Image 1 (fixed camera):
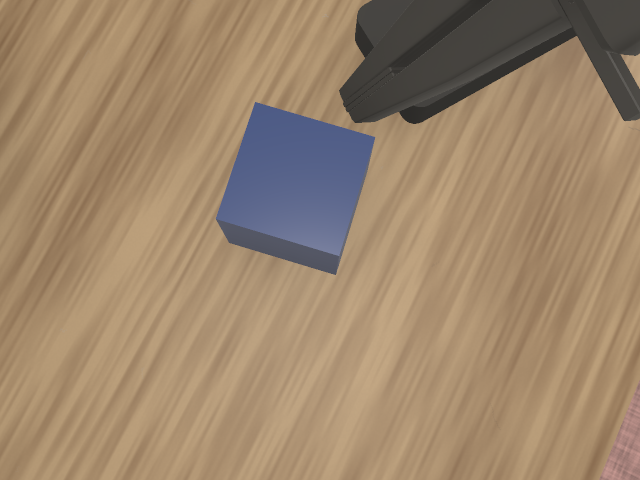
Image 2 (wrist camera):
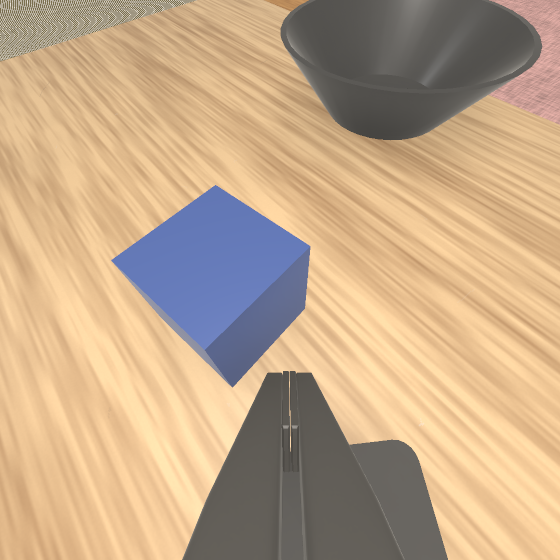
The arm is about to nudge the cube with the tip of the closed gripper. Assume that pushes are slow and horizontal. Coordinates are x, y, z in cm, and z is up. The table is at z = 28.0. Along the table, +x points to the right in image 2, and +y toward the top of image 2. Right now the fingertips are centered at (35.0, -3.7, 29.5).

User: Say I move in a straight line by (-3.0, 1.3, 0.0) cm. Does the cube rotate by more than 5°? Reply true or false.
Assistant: true

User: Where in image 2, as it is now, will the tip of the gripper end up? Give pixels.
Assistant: (205, 351)

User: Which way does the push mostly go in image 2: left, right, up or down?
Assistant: left

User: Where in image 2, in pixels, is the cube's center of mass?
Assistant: (224, 288)

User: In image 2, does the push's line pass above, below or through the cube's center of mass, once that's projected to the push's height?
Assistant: Below it
